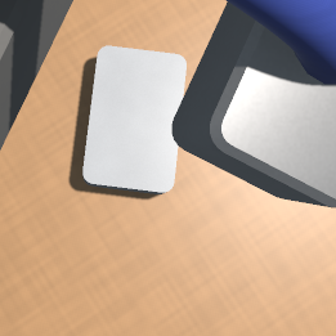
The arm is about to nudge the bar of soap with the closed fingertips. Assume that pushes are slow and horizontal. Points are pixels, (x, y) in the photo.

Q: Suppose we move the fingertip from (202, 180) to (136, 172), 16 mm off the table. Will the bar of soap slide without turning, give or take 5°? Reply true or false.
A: false

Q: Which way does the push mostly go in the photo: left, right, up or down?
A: left
